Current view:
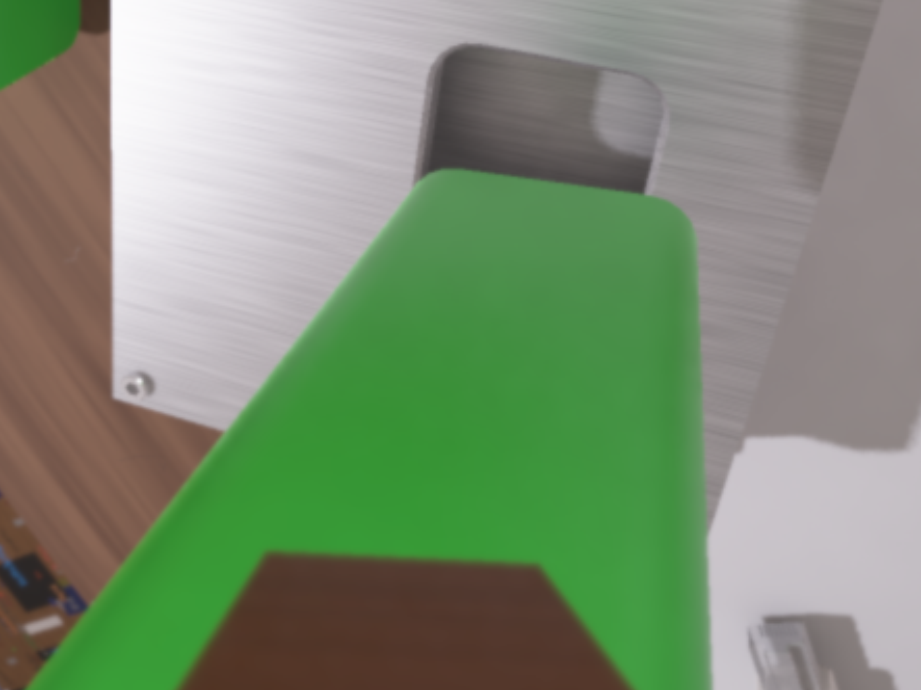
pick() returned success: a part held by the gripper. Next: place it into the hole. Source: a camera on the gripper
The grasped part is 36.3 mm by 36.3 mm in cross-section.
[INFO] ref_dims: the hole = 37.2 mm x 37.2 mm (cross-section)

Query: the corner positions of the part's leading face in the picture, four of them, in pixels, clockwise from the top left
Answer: (420, 169), (693, 207), (653, 451), (401, 400)
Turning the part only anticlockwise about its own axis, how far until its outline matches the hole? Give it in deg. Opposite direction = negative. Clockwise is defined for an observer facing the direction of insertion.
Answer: -4
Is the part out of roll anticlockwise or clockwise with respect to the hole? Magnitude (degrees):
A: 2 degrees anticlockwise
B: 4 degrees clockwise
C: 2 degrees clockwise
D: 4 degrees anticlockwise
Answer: D
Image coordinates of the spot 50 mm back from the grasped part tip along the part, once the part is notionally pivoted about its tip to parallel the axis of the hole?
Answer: (454, 586)
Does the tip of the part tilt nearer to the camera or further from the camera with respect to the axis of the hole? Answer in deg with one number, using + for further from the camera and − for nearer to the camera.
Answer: +8
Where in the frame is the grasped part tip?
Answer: (537, 310)
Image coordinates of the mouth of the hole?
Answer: (532, 167)
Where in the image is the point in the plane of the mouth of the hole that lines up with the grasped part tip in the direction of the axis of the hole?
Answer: (577, 175)
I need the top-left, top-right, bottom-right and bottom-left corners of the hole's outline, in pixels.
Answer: (438, 41), (672, 85), (622, 288), (410, 238)
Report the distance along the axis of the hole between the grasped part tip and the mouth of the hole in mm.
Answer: 44 mm
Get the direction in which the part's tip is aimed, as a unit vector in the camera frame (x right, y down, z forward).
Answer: [0.31, -0.28, 0.91]
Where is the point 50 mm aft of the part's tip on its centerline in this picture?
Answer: (470, 527)
